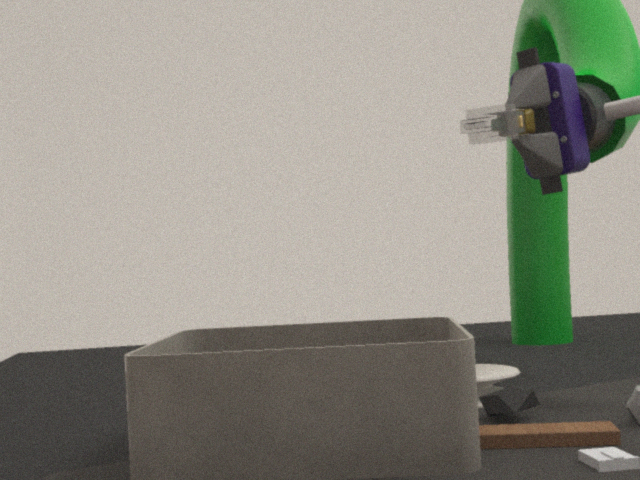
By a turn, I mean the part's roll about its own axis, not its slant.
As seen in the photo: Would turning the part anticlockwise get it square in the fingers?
yes

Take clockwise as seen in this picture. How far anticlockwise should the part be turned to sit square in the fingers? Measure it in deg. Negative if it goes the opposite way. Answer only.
5.0
